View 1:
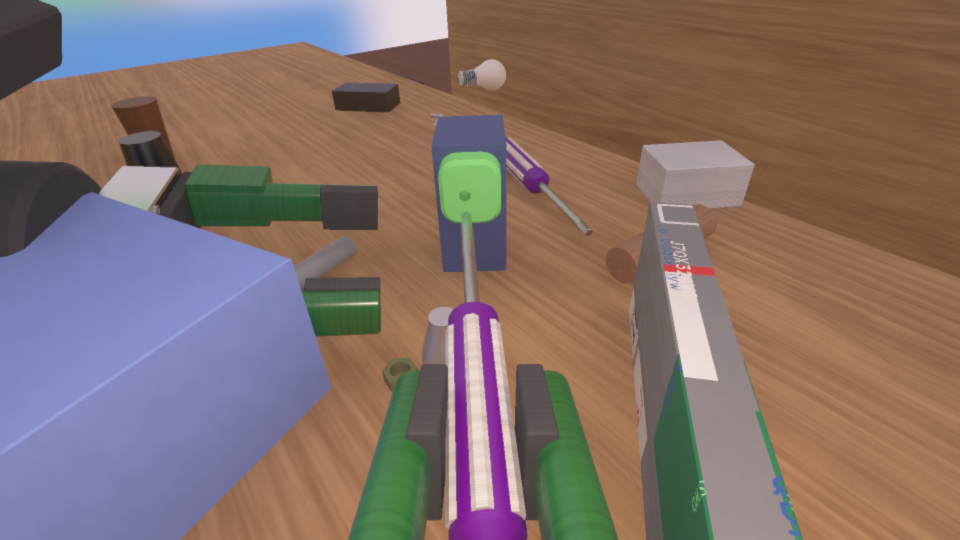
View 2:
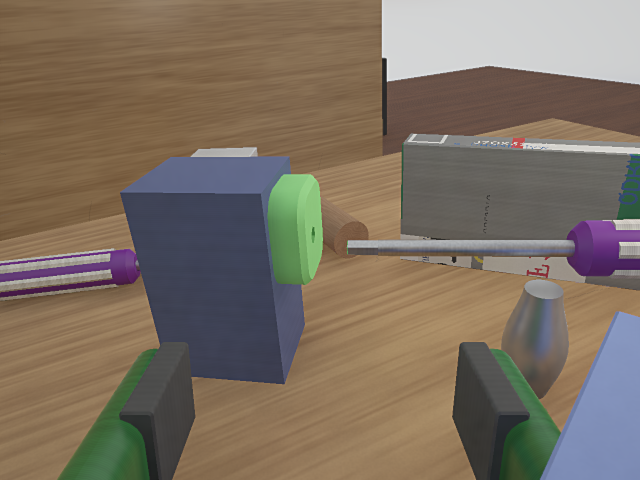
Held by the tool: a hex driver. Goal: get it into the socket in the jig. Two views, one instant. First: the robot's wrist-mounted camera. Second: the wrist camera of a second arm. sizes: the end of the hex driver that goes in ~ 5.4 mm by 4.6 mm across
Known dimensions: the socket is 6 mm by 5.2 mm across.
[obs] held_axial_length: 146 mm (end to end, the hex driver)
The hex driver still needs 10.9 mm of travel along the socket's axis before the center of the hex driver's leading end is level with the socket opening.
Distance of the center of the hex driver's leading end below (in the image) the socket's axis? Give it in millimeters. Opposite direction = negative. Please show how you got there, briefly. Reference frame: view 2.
Tip at x=347, y=247, socket at x=313, y=234
Gap along the axis ≈ 10.9 mm
Pushed straight in, it lands at x=314, y=246
Its miss has a component of 12.0 px down in the image
Scale that way ≈ 3.05 px/mm
Offset = 12.0 / 3.05 = 3.9 mm
Final answer: 3.9

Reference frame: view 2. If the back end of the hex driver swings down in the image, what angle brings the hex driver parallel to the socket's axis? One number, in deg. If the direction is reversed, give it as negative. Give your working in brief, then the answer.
Tip at x=347, y=247
50 mm back along its center line: x=506, y=248
If it were straight, that would be at x=508, y=252
The difference has a component of 4.2 px up in the image
At about 3.22 px/mm, that's 4.2 / 3.22 = 1.3 mm
Its back end leans asin(1.3 / 50) = 1° that way, so its tip points down in the image
Final answer: 1

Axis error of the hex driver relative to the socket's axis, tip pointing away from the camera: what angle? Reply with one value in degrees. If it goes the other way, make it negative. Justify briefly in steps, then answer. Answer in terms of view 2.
Tip at x=347, y=247
50 mm back along its center line: x=506, y=248
If it were straight, that would be at x=508, y=252
The difference has a component of 1.5 px away from the camera
At about 0.6 px/mm, that's 1.5 / 0.6 = 2.5 mm
Its back end leans asin(2.5 / 50) = 3° that way, so its tip points toward the camera
Final answer: -3

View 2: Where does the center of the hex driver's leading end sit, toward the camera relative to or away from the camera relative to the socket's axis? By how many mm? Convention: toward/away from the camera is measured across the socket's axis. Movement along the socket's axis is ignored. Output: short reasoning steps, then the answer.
View 2: tip at x=347, y=247, socket at x=313, y=234
View 1: tip at x=466, y=216, socket at x=464, y=195
Let g be the gap along the axis, d the offset away from view 2's camera, and s the offset downward in view 2
s ≈ 3.9 mm
In view 2 it looks 11.2 mm out along the axis: 0.98 g + 0.2 d = 11.2
In view 1 it looks 1.1 mm across the axis (right is positive): 0.93 d - 0.36 s = 1.1
Solving: g = 10.9 mm, d = 2.7 mm
Final answer: away, 2.7 mm

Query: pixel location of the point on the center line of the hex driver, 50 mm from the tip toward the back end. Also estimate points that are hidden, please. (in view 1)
x=470, y=281

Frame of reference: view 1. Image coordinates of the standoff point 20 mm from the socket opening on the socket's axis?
x=463, y=216

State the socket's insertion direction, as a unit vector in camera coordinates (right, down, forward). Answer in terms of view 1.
[0.00, -0.58, 0.81]

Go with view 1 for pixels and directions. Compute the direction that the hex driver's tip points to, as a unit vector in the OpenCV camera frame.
[-0.06, -0.58, 0.81]

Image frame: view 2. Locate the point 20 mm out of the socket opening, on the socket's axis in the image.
x=374, y=236

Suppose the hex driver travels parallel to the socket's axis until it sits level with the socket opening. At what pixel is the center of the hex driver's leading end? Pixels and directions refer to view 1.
x=466, y=205

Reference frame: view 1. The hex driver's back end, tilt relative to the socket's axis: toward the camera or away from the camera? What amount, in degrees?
0°
